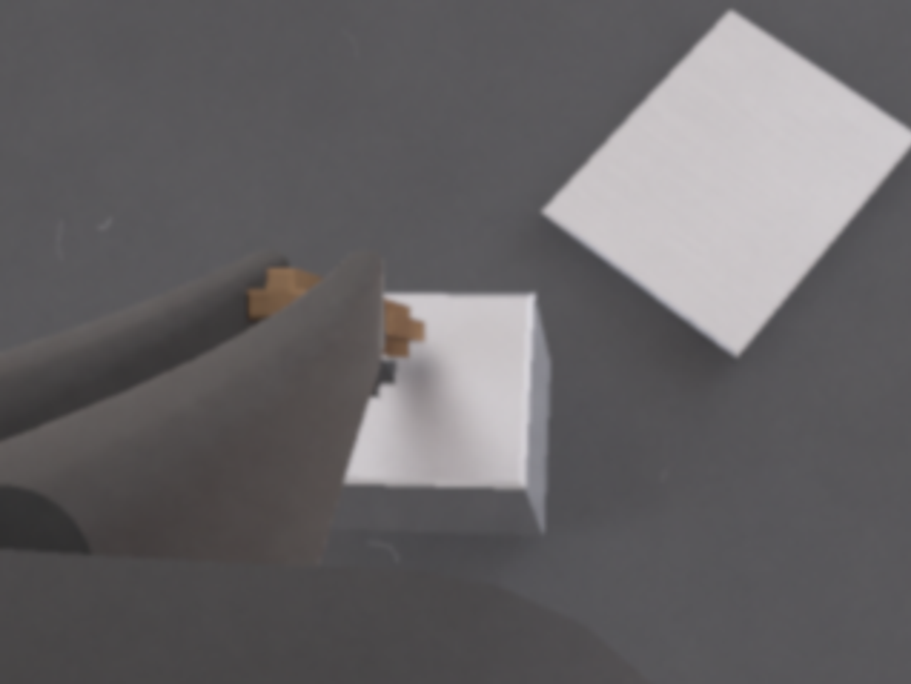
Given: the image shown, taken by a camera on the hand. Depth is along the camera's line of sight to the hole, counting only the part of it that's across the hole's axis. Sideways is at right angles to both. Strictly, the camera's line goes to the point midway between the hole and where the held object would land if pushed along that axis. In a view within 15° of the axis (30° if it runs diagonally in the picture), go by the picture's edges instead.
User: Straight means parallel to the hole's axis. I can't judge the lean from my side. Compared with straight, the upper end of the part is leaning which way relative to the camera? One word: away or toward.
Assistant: toward
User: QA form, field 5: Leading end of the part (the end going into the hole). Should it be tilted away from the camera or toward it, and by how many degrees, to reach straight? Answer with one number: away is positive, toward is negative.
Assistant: -15°
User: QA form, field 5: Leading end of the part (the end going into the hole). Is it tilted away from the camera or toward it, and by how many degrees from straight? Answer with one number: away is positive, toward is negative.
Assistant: 15°
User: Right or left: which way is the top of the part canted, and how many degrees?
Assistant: Left, 10 degrees
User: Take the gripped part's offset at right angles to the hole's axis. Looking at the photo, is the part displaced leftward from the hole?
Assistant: No
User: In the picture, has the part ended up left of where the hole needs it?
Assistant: No
